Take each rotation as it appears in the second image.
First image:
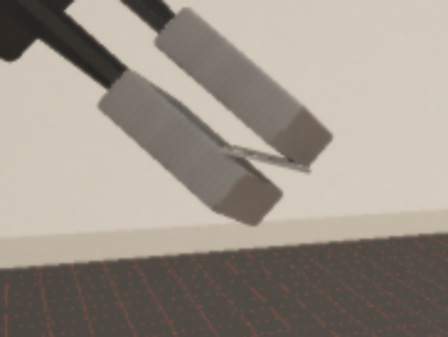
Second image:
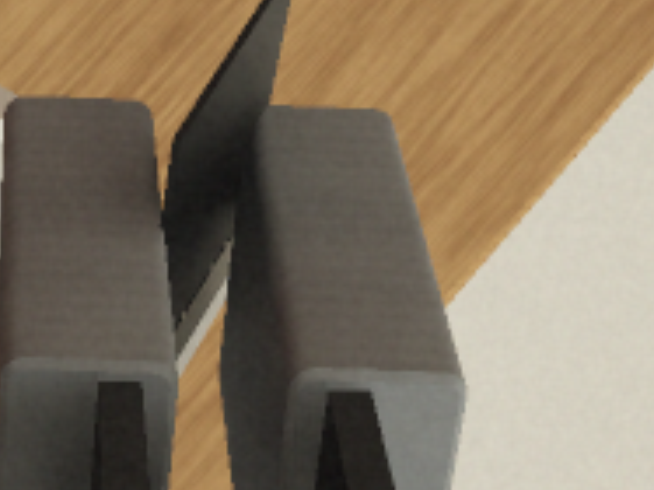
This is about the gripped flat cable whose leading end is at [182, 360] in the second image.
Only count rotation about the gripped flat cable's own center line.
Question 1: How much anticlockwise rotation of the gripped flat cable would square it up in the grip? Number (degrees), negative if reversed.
27.3
